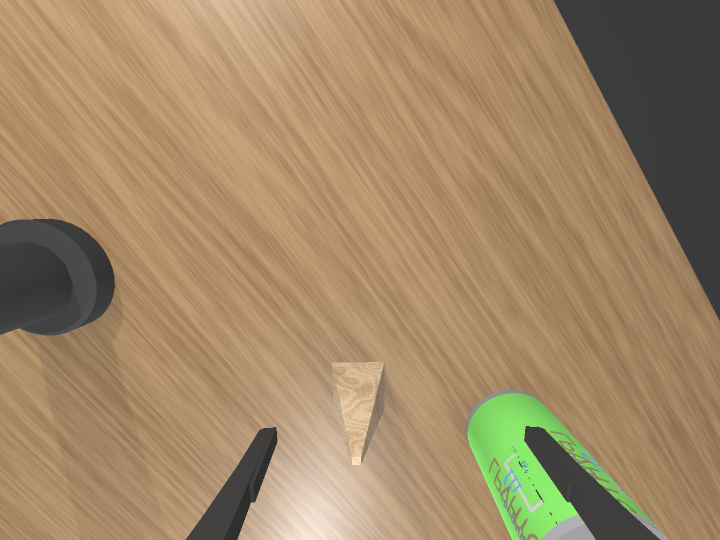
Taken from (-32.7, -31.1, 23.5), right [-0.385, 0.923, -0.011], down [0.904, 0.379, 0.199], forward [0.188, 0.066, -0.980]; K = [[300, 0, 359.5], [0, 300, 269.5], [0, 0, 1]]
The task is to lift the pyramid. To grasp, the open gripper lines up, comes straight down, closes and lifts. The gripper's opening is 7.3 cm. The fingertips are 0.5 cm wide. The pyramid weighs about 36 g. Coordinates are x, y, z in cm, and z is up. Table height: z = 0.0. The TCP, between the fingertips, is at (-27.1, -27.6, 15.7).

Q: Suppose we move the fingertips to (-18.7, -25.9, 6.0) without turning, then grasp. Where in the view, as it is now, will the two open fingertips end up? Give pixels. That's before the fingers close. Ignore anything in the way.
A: (300, 436) and (408, 435)

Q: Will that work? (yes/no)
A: yes

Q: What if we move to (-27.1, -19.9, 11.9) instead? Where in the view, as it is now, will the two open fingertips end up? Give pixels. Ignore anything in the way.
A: (465, 429) and (633, 428)

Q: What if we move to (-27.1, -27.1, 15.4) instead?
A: (294, 432) and (533, 431)

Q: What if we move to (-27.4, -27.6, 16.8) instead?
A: (269, 454) and (550, 453)

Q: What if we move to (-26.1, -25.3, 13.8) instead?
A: (341, 439) and (540, 438)

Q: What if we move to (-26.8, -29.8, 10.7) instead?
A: (260, 342) and (419, 340)

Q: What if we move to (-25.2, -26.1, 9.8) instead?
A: (324, 388) and (469, 387)

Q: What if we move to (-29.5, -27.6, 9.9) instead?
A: (328, 304) and (483, 302)

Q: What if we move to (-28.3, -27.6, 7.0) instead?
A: (326, 305) and (454, 304)
